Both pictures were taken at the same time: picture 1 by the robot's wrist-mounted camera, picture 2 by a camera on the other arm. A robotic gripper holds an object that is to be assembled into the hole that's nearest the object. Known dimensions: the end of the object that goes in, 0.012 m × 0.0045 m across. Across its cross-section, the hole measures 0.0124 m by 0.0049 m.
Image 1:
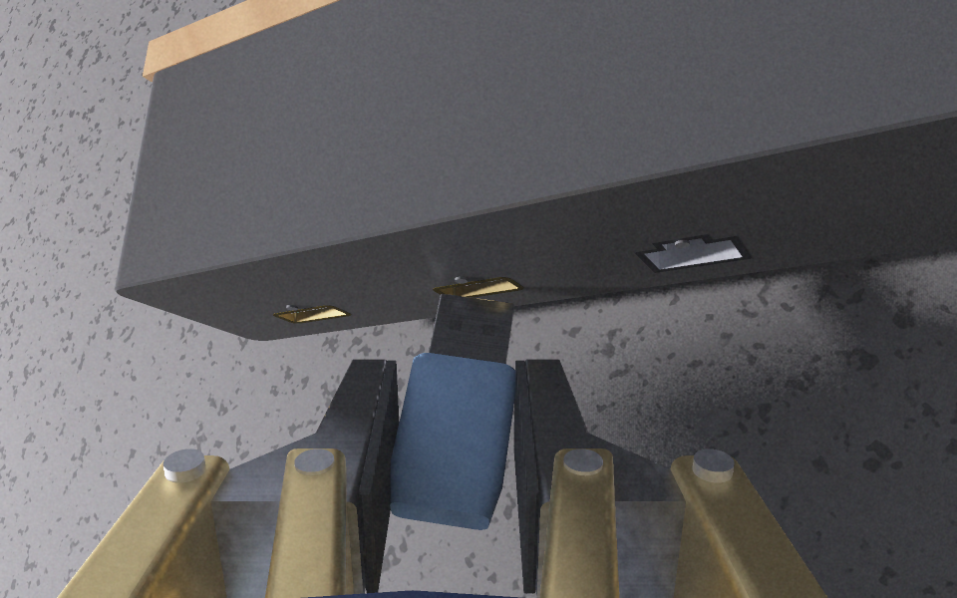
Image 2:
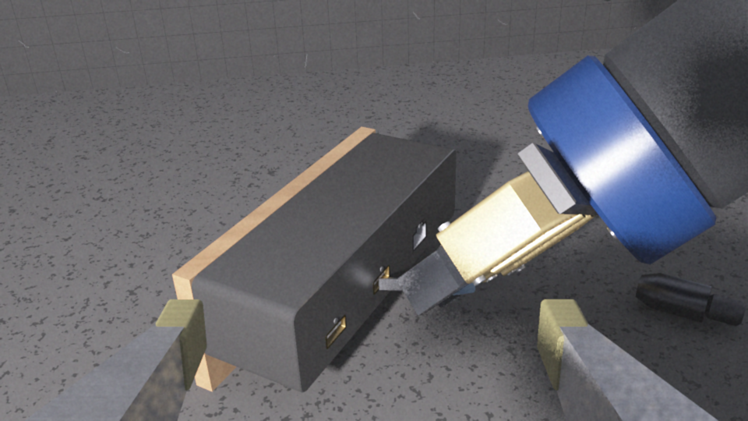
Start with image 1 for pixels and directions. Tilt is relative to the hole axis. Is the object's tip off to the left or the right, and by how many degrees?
The right, 7°
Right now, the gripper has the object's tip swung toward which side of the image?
Right
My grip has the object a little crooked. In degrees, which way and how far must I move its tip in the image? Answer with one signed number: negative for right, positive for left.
7°
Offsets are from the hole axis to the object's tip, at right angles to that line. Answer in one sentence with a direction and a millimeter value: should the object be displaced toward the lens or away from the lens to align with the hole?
It should be displaced 0.9 mm toward the lens.
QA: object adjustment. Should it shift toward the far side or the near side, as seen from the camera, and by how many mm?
Near side, 0.9 mm
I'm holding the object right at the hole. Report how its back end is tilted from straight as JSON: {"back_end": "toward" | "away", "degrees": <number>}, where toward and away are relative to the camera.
{"back_end": "toward", "degrees": 15}
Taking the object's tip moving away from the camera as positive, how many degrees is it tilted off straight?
15°
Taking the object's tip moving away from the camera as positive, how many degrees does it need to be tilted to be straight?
-15°
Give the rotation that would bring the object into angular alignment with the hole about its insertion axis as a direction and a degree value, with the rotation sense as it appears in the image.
anticlockwise 30 deg
